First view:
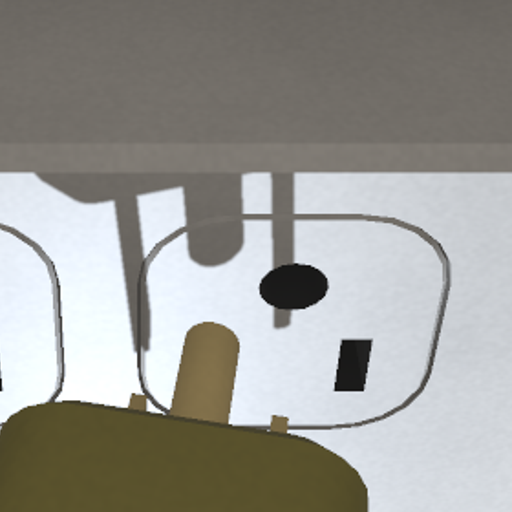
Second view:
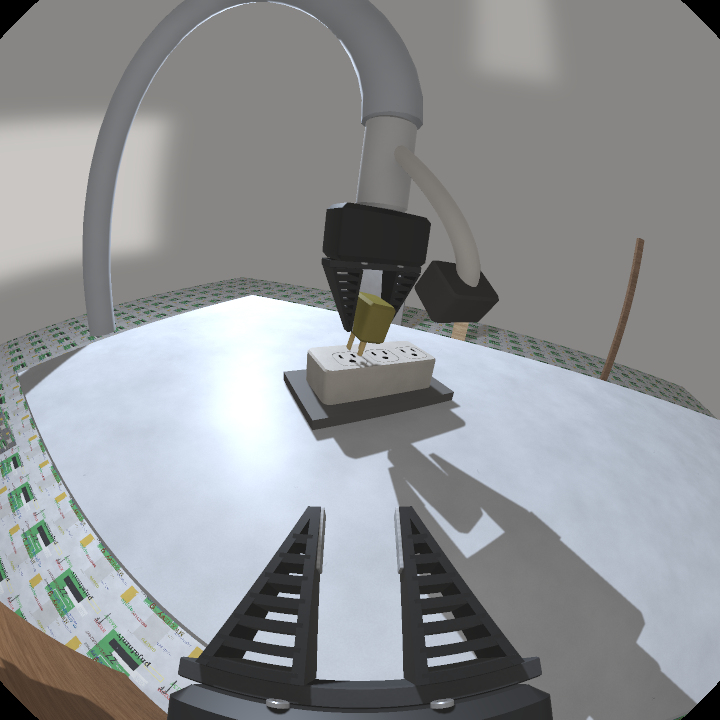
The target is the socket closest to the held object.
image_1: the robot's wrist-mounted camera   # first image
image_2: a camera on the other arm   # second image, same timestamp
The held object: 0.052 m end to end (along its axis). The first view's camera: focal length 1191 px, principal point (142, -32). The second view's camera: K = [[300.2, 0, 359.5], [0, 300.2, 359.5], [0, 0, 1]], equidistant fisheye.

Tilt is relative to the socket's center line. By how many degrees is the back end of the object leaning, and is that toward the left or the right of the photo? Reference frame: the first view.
9.8°, toward the left.
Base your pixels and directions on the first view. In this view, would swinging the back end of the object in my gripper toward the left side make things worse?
Yes
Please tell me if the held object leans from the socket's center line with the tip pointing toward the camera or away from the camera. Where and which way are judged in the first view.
Away
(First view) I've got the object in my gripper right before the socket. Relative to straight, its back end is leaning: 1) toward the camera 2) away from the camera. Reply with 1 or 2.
1
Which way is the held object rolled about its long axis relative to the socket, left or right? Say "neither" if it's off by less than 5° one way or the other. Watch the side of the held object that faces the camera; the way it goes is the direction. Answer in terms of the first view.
neither
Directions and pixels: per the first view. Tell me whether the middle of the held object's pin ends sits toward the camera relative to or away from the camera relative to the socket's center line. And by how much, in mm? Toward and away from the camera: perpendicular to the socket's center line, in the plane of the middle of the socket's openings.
Away, 1 mm
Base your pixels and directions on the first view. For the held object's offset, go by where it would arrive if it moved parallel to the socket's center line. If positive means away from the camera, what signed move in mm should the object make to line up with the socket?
-1 mm
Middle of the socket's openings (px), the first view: (289, 330)
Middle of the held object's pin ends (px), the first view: (210, 386)
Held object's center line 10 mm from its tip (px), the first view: (194, 481)
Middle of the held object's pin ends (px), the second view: (356, 352)
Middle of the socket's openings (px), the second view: (349, 358)
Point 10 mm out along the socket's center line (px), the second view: (350, 348)
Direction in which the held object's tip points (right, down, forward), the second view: [-0.32, 0.87, 0.38]
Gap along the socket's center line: 5 mm
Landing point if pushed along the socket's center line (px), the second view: (355, 357)
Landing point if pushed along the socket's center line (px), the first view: (208, 342)
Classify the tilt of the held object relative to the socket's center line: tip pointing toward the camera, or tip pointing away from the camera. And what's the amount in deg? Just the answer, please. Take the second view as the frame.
Away, 0.2°
